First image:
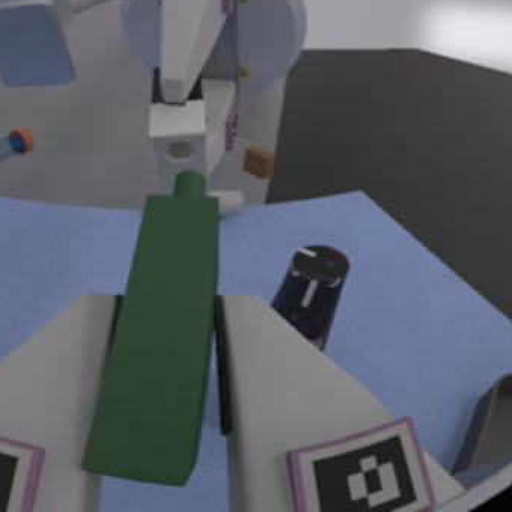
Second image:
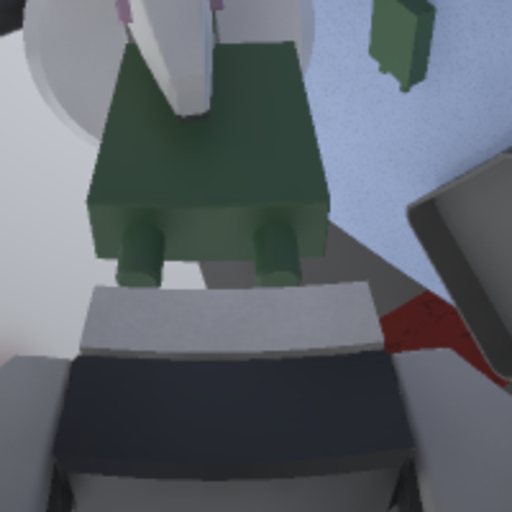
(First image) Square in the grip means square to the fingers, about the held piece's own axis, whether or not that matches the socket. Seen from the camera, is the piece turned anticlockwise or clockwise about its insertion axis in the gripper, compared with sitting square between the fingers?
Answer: Anticlockwise
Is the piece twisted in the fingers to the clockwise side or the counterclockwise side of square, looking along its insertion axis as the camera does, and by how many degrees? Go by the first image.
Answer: the counterclockwise side, 6 degrees
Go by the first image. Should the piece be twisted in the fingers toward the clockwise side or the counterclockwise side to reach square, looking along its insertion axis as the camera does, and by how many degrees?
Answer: the clockwise side, 6 degrees
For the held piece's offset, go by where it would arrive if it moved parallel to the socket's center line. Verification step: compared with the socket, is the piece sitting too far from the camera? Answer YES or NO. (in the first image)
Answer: NO
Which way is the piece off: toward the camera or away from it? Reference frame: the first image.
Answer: Toward the camera, 3 mm.
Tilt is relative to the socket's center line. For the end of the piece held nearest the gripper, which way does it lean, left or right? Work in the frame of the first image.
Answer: left
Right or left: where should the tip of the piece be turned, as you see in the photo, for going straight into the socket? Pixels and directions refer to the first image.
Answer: left
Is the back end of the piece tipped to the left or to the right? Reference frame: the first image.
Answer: left
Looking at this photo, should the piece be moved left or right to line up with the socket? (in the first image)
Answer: It should be moved left.
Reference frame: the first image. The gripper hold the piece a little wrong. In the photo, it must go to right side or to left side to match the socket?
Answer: Left side
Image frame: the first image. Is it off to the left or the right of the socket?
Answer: right
